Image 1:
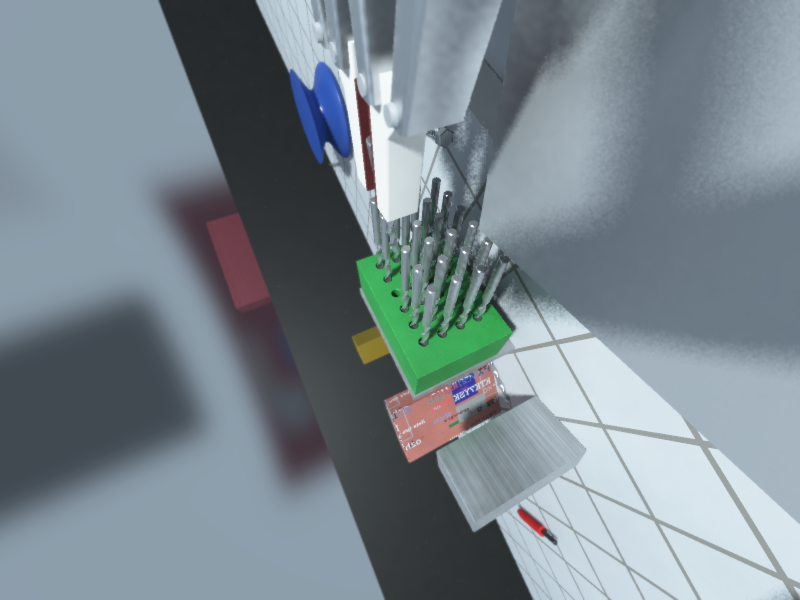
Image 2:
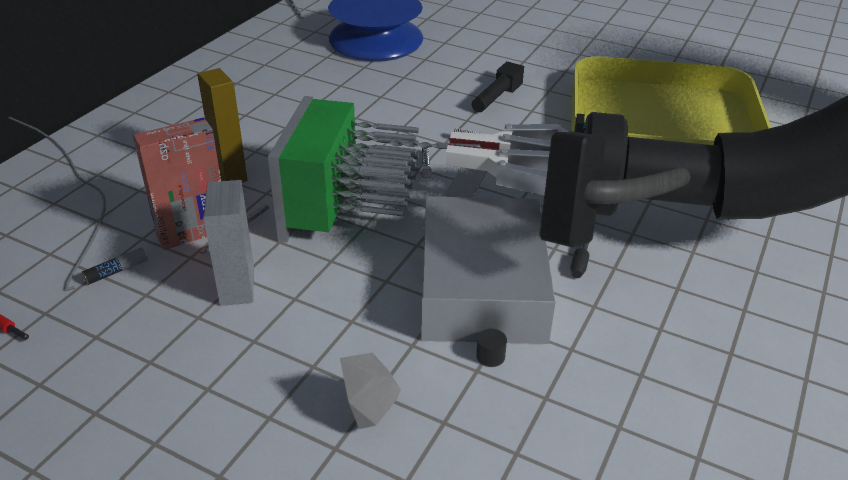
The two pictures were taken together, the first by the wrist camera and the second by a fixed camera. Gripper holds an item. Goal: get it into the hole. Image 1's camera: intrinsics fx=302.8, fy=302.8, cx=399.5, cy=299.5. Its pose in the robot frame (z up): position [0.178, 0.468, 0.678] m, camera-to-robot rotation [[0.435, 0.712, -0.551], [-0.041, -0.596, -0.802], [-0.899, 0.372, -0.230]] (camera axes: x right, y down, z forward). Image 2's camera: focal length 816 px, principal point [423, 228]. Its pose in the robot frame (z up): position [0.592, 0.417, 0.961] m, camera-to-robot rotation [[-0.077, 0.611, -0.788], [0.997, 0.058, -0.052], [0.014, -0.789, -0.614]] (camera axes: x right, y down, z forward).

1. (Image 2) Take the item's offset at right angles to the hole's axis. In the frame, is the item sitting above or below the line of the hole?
Above
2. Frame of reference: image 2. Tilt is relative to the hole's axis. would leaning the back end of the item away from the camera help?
yes
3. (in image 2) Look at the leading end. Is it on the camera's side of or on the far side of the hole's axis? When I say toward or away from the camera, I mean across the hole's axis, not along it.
Far side
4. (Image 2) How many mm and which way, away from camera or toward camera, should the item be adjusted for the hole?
4.5 mm toward the camera.
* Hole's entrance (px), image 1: [396, 292]
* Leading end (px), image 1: [394, 248]
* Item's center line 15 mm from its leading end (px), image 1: [391, 234]
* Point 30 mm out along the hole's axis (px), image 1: [395, 261]
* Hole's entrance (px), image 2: [344, 139]
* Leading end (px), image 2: [391, 142]
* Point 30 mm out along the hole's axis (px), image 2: [383, 143]
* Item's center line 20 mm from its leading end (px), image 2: [415, 144]
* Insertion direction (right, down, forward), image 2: [-0.99, -0.12, 0.13]
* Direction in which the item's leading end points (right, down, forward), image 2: [-0.93, -0.09, 0.37]
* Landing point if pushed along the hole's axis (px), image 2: [345, 138]
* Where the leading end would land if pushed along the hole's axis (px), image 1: [395, 286]
